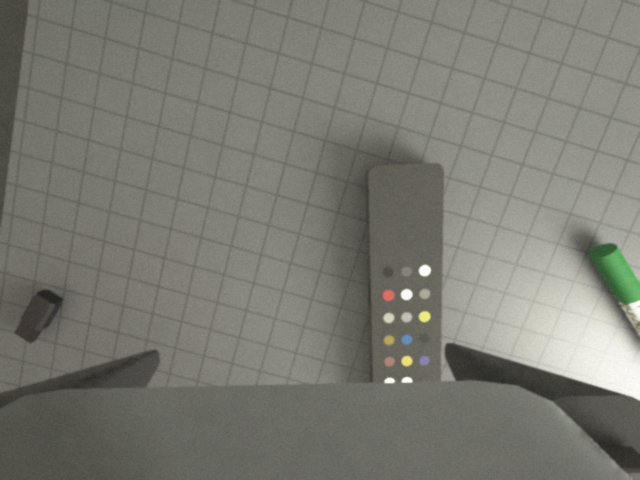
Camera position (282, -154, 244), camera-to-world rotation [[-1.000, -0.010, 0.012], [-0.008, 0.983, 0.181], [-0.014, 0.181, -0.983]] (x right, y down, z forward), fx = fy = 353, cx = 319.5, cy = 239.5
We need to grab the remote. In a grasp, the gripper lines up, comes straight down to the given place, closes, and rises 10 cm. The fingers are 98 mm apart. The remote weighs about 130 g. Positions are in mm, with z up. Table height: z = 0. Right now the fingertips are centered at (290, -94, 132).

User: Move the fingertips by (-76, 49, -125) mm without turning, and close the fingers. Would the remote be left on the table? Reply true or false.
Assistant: false

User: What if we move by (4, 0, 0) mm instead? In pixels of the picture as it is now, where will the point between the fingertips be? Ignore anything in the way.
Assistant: (289, 353)

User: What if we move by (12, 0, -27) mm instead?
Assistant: (276, 321)

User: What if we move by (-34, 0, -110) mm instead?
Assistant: (364, 269)
